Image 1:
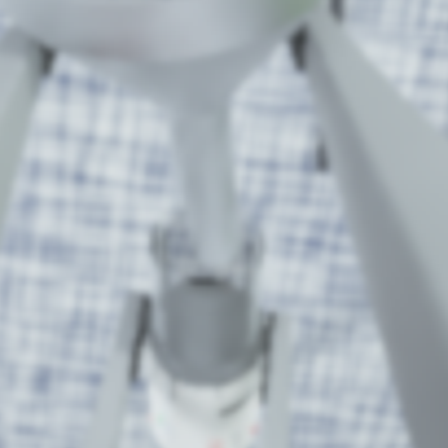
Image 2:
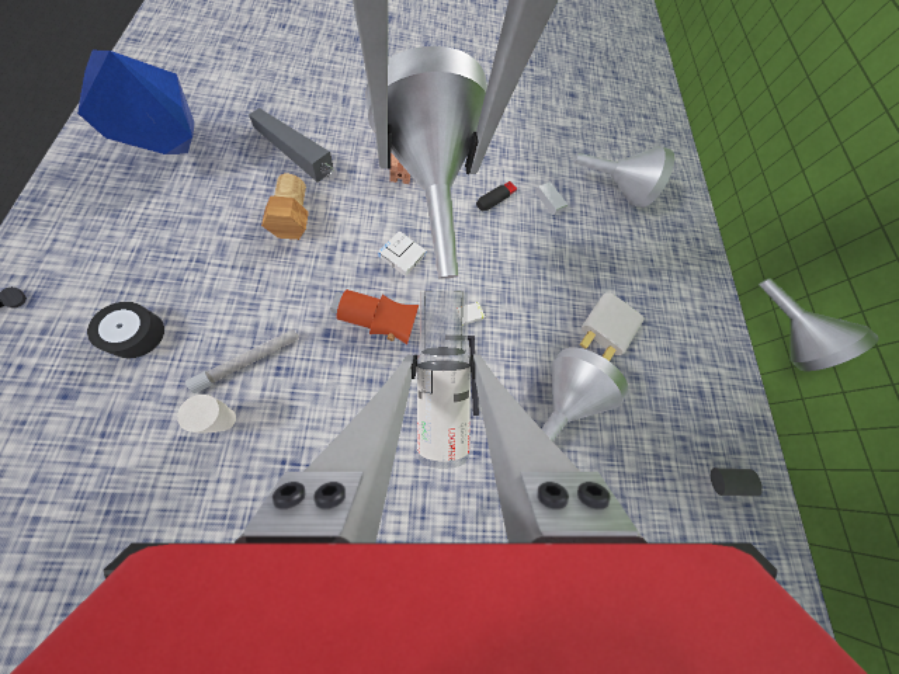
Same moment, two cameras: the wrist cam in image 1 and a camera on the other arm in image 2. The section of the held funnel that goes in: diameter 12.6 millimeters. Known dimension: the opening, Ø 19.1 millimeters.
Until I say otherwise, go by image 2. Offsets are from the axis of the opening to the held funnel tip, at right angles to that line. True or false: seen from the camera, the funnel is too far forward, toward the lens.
True

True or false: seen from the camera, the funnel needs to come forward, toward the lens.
False

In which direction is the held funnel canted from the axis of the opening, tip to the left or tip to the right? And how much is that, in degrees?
Right, 7°

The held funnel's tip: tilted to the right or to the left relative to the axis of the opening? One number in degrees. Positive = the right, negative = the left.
7

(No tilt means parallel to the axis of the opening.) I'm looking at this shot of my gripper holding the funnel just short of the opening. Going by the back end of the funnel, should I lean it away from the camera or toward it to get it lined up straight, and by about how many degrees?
Toward the camera, 5°

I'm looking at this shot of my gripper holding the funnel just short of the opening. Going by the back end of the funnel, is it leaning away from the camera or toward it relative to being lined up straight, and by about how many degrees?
Away from the camera, 5°
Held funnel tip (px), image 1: (216, 244)
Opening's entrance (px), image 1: (207, 243)
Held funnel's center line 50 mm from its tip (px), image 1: (189, 59)
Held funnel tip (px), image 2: (448, 277)
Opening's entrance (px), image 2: (443, 291)
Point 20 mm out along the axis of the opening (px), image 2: (443, 250)
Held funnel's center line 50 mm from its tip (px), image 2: (435, 173)
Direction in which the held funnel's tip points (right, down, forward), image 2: [0.12, 0.99, 0.03]
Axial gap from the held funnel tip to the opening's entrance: 6.8 mm
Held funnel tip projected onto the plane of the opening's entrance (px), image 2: (448, 291)
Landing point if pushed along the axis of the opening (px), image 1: (216, 262)
